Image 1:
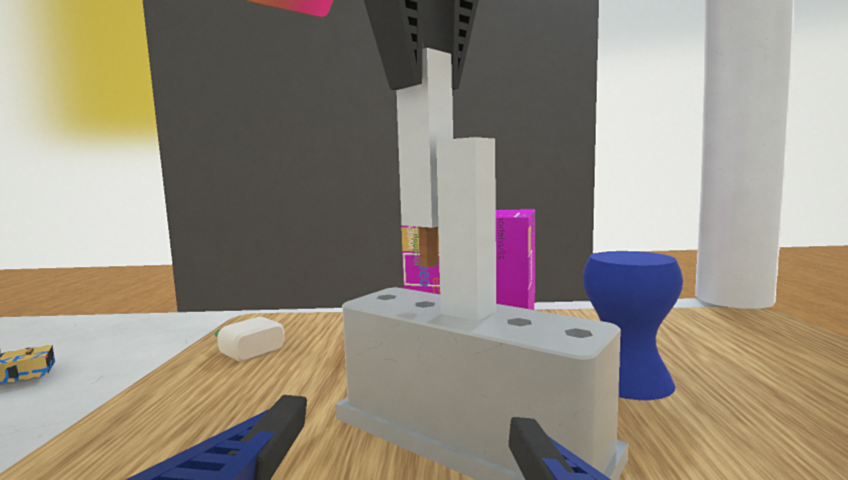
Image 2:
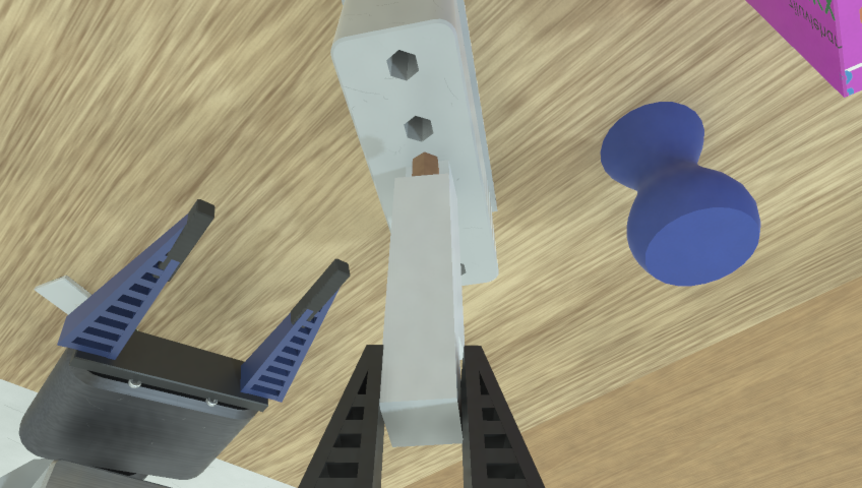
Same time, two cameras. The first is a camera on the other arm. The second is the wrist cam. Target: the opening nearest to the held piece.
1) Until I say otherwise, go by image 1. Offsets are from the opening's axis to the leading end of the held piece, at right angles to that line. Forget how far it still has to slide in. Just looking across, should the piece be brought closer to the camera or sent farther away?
closer
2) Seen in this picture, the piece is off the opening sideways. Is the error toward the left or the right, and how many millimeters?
Toward the right, 2.5 mm
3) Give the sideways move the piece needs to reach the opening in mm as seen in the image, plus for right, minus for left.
-2.5 mm
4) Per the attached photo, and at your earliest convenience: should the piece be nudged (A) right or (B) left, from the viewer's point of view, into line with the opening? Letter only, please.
B
